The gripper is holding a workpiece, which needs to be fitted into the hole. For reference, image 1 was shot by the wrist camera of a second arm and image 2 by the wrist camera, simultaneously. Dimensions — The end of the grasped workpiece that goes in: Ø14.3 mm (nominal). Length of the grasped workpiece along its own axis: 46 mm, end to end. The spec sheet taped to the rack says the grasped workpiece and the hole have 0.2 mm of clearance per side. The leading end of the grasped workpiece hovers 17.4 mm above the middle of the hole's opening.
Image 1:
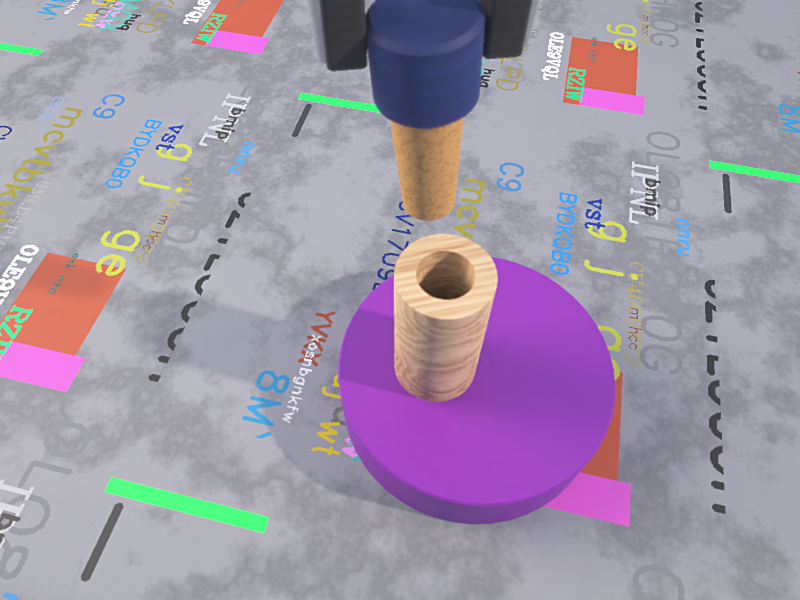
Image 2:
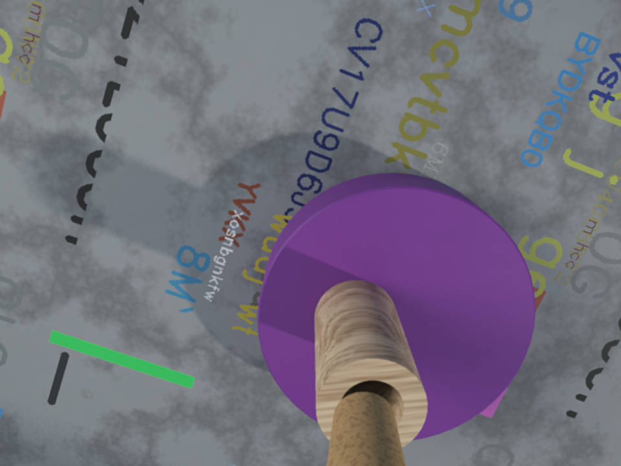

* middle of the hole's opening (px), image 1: (445, 274)
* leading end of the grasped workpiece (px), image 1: (428, 200)
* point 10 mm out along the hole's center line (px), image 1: (448, 250)
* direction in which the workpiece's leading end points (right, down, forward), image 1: [0.06, 0.53, 0.84]
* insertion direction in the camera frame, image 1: [-0.01, 0.54, 0.84]
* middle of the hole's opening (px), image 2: (371, 408)
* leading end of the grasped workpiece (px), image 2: (363, 418)
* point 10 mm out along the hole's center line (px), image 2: (376, 435)
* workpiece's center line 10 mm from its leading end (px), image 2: (365, 451)
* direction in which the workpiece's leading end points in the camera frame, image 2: [0.06, -0.27, 0.96]
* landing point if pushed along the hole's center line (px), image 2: (356, 373)
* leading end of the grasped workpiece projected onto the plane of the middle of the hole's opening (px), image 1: (425, 246)
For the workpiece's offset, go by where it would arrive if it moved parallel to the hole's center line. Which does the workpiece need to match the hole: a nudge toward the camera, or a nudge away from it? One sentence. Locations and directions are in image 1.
It needs a nudge toward the camera.
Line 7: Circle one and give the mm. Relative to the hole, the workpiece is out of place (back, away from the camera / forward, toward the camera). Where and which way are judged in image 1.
Back, away from the camera, 8.0 mm
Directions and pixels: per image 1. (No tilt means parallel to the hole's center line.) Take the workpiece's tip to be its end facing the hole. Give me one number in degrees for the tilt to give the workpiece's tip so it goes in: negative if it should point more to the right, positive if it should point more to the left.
+4°
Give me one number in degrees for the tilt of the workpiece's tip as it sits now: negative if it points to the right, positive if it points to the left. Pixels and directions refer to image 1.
-4°
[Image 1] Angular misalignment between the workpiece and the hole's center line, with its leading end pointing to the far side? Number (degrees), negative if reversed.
1
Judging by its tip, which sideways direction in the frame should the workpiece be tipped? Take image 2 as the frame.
Left
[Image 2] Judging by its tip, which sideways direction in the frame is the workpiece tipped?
Right
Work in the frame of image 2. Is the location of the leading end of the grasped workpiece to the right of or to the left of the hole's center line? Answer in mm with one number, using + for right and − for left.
-2.0
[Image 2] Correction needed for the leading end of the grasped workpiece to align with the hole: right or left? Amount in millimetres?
right, 2.0 mm
